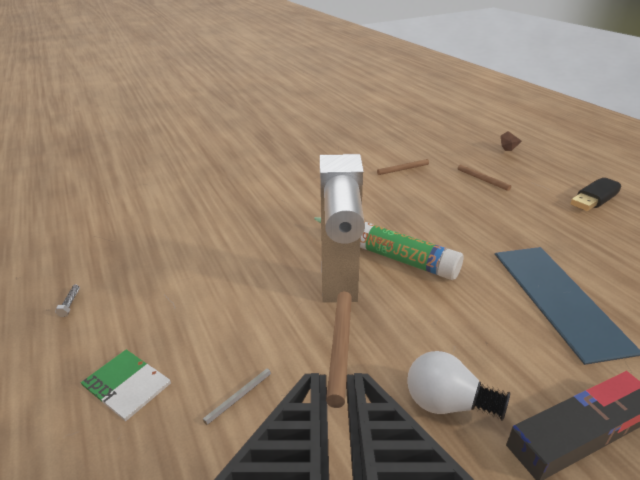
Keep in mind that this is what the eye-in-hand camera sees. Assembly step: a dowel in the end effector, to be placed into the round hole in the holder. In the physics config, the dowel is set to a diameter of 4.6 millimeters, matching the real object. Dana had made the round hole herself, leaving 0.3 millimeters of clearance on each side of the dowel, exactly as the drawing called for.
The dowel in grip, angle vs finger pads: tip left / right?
Right

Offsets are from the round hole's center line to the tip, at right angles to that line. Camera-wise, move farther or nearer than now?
Farther

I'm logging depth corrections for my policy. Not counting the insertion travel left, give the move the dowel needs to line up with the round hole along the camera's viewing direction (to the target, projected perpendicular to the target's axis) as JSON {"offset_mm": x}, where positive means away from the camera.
{"offset_mm": 1.4}

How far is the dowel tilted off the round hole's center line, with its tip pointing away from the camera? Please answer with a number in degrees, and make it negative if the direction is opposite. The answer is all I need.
7

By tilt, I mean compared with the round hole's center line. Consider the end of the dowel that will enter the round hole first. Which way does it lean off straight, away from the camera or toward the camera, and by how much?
Away from the camera, 7°

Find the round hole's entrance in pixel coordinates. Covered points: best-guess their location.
[345, 227]

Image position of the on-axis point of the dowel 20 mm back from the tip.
[341, 337]

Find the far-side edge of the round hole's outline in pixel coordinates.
[345, 232]

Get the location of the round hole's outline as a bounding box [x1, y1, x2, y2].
[338, 221, 351, 232]

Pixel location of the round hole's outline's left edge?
[338, 227]

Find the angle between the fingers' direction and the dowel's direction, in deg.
9

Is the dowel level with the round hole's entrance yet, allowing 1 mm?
No

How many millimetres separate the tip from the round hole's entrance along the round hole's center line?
43.2 mm

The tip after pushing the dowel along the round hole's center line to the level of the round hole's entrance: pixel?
[338, 225]

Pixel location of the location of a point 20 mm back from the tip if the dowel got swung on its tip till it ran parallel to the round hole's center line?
[348, 343]

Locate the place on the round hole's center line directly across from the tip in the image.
[352, 300]
